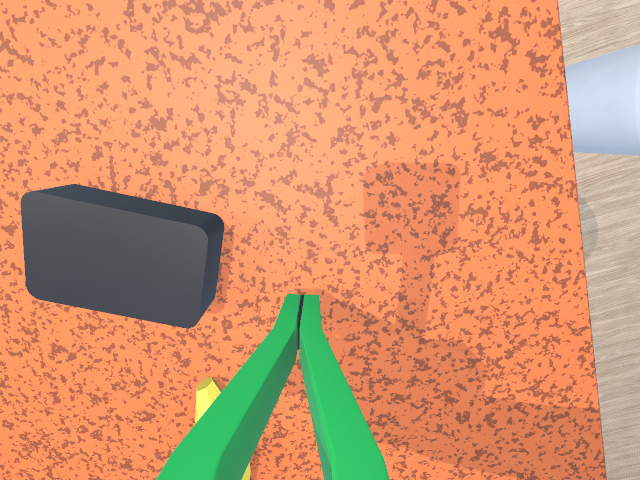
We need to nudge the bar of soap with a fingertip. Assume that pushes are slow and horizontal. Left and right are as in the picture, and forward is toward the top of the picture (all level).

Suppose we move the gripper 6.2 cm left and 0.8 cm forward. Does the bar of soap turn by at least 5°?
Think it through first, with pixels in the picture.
The push goes from (302, 309) to (172, 292).
In the picture, it goes mostly left.
The center of mass is at (129, 255).
The push's line passes below the center of mass.
Pushing left, below the center of mass, turns it clockwise.
Answer: Yes.
